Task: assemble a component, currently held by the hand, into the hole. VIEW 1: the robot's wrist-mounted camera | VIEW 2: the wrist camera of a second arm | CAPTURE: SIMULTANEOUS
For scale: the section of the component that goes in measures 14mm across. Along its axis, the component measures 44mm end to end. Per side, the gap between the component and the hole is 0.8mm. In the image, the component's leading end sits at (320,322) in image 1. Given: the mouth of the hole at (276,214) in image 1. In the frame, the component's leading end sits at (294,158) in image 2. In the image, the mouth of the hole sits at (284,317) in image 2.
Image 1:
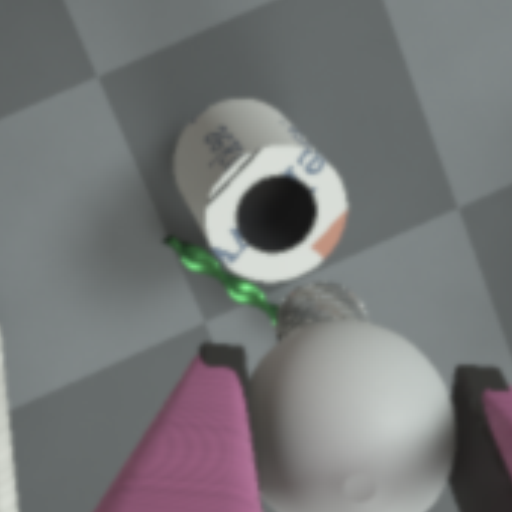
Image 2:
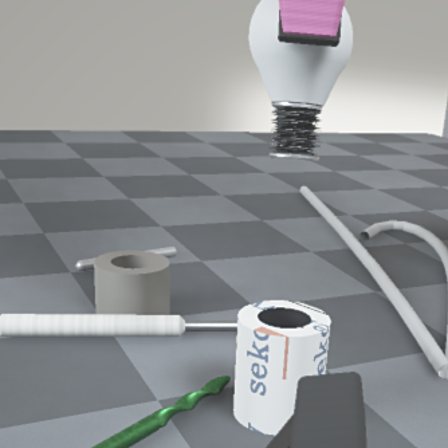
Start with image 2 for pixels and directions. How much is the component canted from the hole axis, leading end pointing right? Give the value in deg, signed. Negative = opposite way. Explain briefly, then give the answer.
Leading end at (294,158)
20 mm back along its center line: (298,80)
If it were straight, that would be at (299,80)
The difference has a component of 1.2 px left
At about 3.89 px/mm, that's 1.2 / 3.89 = 0.3 mm
Its tail end leans asin(0.3 / 20) = 1° that way, so its leading end points right
Answer: +1

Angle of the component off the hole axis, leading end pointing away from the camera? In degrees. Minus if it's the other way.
-11

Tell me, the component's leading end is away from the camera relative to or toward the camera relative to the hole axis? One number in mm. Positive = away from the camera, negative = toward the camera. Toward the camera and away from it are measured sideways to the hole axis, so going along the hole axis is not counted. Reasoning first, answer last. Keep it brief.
Image 2: leading end at (294,158), hole at (284,317)
Image 1: leading end at (320,322), hole at (276,214)
Let g be the gap along the axis, d the offset away from image 2's camera, and s the offset to the right in image 2
s ≈ -0.5 mm
In image 2 it looks 42.3 mm out along the axis: 0.92 g + 0.39 d = 42.3
In image 1 it looks 16.5 mm out along the axis: 0.44 g - 0.59 d - 0.67 s = 16.5
Solving: g = 43.8 mm, d = 5.2 mm
Answer: +5.2
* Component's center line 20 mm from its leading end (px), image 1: (336,388)
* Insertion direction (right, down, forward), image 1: [-0.16, -0.24, 0.96]
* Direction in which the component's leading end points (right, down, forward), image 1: [0.03, -0.23, 0.97]
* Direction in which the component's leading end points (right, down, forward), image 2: [-0.07, 0.98, 0.21]
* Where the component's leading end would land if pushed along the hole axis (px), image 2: (283,310)
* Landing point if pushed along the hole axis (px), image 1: (248,215)
